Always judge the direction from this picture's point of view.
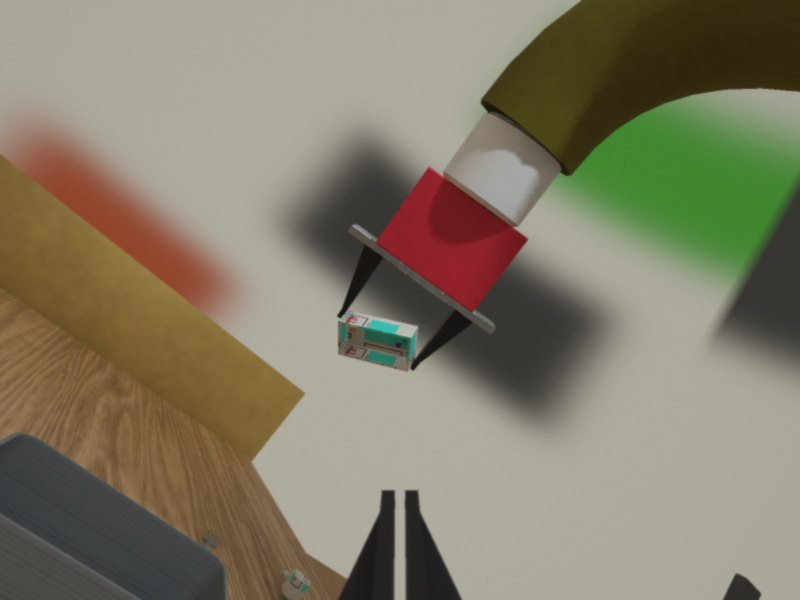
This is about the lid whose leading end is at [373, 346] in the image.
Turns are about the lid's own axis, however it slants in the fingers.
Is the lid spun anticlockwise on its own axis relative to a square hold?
yes
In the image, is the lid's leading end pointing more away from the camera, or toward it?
toward
